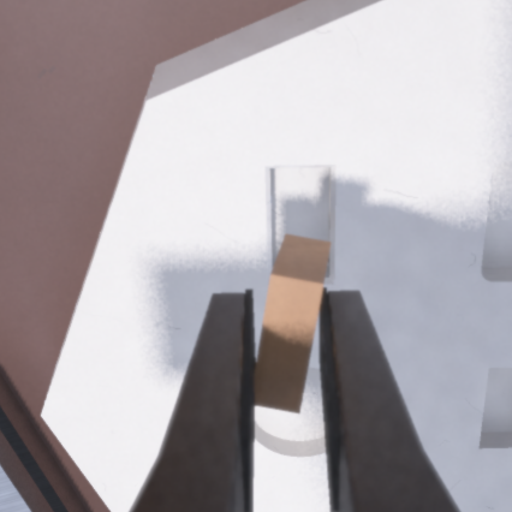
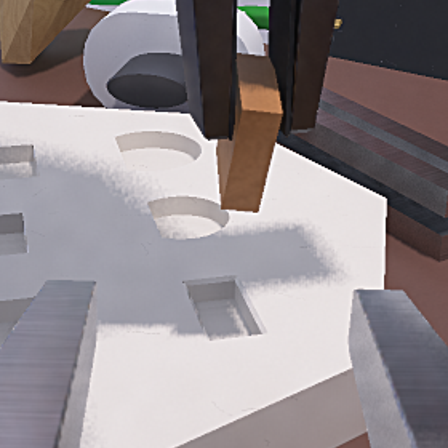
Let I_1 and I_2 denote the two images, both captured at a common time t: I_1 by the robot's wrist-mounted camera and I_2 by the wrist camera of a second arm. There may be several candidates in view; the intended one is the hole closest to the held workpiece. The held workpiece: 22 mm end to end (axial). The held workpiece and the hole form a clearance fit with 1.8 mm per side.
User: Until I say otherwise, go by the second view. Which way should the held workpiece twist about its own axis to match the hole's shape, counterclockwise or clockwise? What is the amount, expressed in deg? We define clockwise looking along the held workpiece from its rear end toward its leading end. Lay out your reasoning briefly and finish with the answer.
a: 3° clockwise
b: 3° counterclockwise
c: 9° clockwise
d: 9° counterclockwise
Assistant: Across its leading end, its midline runs from [218, 178] to [254, 181]
Matched to the hole, that would run from [218, 180] to [253, 180]
So it's rolled about 9° clockwise
Answer: d

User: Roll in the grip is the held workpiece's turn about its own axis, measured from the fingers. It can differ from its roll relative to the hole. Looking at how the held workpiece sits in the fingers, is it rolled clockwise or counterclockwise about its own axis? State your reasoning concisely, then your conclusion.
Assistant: Across its leading end, its midline runs from [218, 178] to [254, 181]
Square in the fingers, that would run from [218, 180] to [253, 179]
So it's rolled about 10° clockwise
Answer: Clockwise

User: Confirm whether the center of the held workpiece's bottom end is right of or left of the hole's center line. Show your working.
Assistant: Leading end at [236, 180], hole at [223, 306]
Gap along the axis ≈ 29.6 mm
Pushed straight in, it lands at [233, 315]
Its miss has a component of 10.8 px right
Scale that way ≈ 4.96 px/mm
Offset = 10.8 / 4.96 = 2.2 mm
Answer: Right

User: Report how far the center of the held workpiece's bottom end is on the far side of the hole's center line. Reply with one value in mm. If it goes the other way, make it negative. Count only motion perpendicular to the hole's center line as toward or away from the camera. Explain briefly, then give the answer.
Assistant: The second view: leading end at [236, 180], hole at [223, 306]
The first view: leading end at [298, 296], hole at [300, 227]
Let g be the gap along the axis, d the offset away from the second view's camera, and s the offset to the right in the second view
s ≈ 2.2 mm
In the second view it looks 23.5 mm out along the axis: 0.85 g + 0.52 d = 23.5
In the first view it looks 10.3 mm out along the axis: 0.47 g + 0.84 d - 0.26 s = 10.3
Solving: g = 30.0 mm, d = -3.8 mm
Answer: -3.8

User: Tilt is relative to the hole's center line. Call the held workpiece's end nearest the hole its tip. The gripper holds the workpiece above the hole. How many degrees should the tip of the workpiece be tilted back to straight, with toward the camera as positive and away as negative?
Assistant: +12°

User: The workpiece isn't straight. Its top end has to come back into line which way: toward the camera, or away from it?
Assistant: away

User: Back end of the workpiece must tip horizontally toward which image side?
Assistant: Left

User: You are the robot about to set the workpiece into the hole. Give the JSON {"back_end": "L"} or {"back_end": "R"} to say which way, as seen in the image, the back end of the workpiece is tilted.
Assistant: {"back_end": "R"}
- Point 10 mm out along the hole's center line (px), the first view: [302, 254]
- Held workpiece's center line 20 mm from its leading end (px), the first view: [286, 341]
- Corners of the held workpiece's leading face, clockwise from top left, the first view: [285, 233], [331, 242], [310, 356], [266, 348]
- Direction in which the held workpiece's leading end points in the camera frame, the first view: [0.07, -0.34, 0.94]
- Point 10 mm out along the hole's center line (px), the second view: [223, 262]
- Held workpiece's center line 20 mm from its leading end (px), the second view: [256, 89]
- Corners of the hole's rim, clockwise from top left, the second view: [186, 282], [234, 277], [262, 331], [210, 338]
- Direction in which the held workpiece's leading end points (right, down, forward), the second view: [-0.17, 0.75, 0.64]
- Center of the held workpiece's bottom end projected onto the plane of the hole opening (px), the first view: [293, 207]
